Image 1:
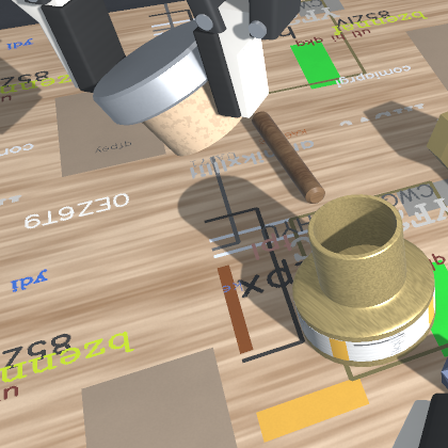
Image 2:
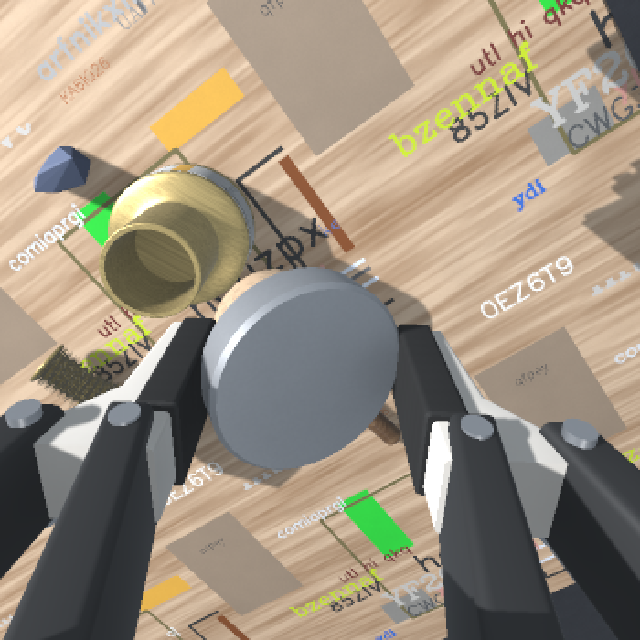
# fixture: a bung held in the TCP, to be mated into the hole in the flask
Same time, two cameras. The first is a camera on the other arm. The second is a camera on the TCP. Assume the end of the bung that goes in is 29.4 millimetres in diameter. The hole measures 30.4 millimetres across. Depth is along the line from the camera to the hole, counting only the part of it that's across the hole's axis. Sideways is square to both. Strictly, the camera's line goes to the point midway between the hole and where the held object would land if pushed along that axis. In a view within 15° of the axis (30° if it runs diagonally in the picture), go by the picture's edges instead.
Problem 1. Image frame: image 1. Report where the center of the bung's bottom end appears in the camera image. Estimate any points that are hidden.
(209, 128)

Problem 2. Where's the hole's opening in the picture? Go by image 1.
(355, 225)

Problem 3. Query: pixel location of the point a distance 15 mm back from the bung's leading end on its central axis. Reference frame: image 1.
(178, 90)

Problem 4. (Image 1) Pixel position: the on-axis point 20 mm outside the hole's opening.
(348, 183)

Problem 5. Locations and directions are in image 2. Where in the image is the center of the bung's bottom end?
(268, 321)

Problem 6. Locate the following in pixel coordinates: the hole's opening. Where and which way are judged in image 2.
(149, 272)

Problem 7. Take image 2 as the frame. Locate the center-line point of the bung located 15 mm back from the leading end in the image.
(291, 350)

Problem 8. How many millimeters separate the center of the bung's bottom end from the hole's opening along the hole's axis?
38.3 mm

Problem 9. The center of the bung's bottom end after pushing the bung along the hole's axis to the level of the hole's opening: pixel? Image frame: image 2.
(281, 263)

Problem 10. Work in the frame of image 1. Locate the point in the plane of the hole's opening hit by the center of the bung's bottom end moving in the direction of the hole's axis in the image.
(237, 212)

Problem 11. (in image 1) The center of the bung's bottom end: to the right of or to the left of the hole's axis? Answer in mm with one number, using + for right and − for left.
-39.5

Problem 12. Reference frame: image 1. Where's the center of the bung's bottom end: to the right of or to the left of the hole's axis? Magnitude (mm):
39.5 mm left

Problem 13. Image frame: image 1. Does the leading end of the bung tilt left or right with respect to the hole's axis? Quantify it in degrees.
23° right

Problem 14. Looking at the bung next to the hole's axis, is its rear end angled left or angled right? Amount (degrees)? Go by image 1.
23° left

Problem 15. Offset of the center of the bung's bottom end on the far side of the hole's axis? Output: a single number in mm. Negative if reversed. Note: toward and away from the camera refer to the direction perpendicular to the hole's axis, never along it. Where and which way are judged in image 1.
+19.2

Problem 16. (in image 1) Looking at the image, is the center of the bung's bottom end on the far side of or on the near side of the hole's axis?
far side

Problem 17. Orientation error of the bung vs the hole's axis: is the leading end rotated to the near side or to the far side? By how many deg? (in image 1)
13° to the near side

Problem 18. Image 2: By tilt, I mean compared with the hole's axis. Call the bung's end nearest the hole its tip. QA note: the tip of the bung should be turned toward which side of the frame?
Right

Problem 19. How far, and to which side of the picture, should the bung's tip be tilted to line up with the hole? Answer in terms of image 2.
22° to the right
